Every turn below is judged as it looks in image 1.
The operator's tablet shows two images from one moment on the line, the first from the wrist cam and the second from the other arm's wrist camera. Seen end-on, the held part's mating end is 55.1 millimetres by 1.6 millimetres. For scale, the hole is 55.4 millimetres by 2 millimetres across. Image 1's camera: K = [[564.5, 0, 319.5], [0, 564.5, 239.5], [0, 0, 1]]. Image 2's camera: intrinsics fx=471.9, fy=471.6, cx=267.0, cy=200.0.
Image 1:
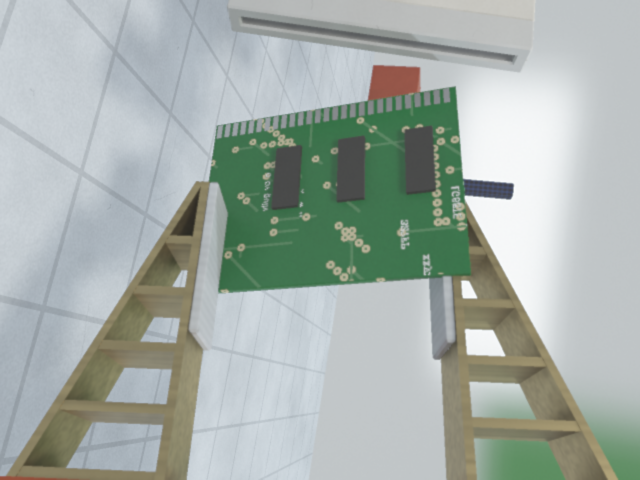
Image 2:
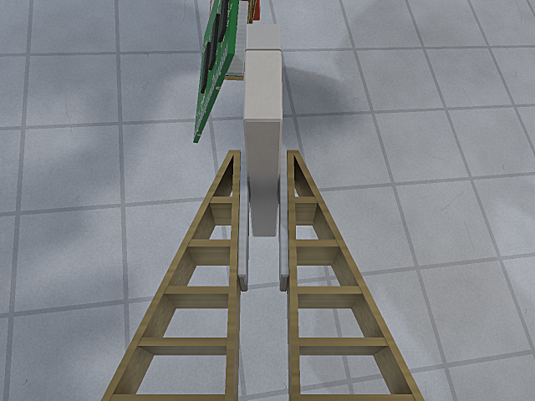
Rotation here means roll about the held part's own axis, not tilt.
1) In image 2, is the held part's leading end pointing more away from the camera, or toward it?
Toward

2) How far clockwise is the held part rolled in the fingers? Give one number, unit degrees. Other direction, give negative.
-17
